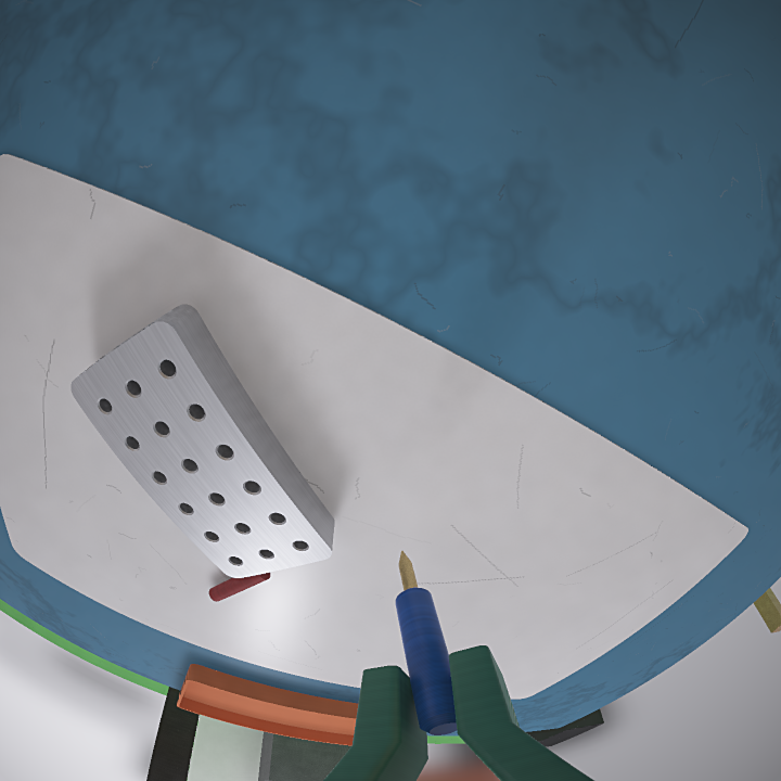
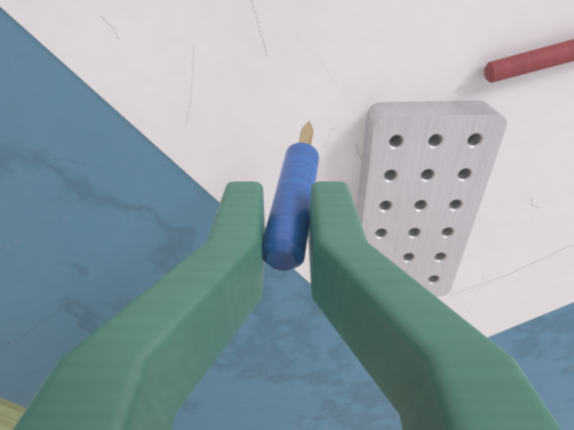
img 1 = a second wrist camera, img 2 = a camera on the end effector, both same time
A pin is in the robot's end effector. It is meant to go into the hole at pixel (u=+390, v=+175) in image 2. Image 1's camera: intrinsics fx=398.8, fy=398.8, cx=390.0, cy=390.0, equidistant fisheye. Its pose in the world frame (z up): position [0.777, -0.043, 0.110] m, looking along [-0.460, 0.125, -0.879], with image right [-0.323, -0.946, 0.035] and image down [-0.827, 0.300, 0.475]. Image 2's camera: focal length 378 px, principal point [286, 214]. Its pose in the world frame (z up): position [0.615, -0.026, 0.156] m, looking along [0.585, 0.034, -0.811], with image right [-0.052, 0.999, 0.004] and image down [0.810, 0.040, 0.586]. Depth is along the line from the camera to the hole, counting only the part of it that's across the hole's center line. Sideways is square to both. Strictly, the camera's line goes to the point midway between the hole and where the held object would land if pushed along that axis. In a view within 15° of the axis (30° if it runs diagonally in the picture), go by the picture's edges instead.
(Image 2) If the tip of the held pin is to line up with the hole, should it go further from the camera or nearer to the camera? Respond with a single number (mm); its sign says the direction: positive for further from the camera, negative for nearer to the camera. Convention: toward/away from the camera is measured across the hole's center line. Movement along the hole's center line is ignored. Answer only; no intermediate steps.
37.8
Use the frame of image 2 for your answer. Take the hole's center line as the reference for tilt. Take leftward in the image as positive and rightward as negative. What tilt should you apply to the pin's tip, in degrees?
11°
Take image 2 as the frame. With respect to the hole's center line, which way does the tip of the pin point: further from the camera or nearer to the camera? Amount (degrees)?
4 degrees nearer
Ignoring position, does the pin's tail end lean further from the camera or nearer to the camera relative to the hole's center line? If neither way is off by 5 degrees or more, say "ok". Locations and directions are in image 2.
ok
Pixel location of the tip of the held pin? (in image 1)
[402, 551]
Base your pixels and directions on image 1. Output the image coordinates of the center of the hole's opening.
[277, 519]
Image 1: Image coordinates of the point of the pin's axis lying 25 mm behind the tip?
[414, 603]
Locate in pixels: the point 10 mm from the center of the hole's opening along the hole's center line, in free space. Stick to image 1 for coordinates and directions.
[272, 540]
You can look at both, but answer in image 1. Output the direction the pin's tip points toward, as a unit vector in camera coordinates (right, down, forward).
[-0.12, -0.31, 0.94]
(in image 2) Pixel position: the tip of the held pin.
[309, 121]
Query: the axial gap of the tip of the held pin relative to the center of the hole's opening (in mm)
5.2
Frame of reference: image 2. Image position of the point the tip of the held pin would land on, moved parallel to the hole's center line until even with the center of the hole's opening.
[308, 116]
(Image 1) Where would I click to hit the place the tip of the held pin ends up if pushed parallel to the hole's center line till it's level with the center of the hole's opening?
[401, 540]
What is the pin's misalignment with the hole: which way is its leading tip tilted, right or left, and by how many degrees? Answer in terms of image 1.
Left, 4 degrees
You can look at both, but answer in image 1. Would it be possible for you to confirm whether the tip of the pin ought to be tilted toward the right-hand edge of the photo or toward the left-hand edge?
It ought to be tilted toward the right-hand edge.
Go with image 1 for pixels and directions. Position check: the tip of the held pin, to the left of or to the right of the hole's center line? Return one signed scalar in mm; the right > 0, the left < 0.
44.2
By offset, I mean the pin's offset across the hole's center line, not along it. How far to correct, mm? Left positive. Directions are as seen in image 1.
44.2 mm
